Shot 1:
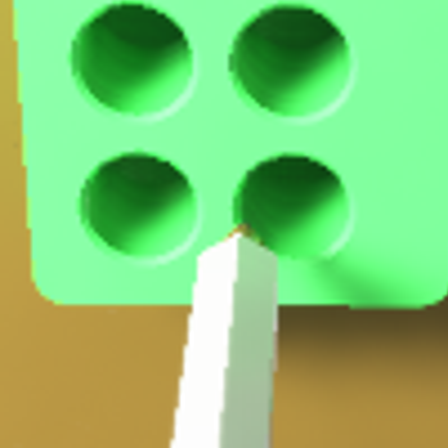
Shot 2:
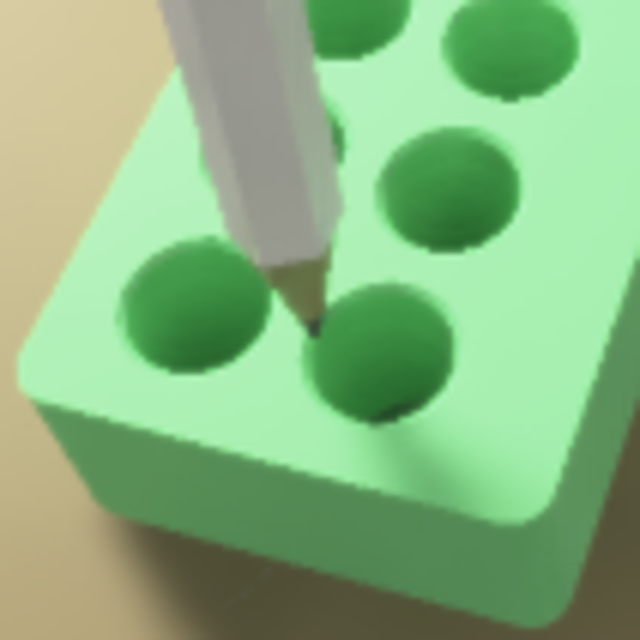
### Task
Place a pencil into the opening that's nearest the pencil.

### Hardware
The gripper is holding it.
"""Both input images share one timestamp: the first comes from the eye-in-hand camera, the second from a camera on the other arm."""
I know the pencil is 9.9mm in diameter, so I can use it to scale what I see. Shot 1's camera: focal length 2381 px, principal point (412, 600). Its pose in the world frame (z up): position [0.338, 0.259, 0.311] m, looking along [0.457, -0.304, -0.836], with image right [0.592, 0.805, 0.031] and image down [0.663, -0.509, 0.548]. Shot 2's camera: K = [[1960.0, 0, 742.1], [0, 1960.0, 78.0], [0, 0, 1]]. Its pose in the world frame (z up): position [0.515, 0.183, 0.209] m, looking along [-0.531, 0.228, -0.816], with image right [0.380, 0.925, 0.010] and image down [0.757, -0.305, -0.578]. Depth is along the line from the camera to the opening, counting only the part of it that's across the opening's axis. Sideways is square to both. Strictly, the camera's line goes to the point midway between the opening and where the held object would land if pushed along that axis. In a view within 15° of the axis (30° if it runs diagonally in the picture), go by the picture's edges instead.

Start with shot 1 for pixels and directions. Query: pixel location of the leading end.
(244, 225)
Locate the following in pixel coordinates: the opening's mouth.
(294, 210)
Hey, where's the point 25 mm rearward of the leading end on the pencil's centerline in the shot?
(237, 301)
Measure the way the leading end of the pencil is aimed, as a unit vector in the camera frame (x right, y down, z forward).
[-0.03, -0.47, 0.88]
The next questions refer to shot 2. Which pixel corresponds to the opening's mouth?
(382, 353)
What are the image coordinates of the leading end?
(314, 334)
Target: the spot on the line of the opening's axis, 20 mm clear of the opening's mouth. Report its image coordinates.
(348, 239)
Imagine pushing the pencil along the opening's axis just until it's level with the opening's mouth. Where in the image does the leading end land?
(318, 346)
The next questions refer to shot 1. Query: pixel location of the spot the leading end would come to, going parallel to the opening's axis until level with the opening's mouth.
(245, 217)
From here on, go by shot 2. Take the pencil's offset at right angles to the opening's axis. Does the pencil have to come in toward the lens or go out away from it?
in
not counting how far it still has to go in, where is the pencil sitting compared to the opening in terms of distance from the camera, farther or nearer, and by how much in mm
farther, 2.8 mm
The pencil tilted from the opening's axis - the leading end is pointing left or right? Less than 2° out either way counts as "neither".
Left
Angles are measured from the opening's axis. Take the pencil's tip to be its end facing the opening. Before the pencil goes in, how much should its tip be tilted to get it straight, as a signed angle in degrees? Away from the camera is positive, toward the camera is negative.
+4°
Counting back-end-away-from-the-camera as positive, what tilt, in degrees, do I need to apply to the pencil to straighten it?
-4 degrees
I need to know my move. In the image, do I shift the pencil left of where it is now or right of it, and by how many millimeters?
Right of it, 5.1 mm
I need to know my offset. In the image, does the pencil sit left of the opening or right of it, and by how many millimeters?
Left of it, 5.1 mm
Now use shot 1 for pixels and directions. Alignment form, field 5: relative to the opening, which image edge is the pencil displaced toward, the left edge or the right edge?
Left edge
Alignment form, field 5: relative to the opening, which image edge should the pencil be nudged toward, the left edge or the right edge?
Right edge
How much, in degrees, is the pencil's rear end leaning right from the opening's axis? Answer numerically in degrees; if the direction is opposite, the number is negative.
0
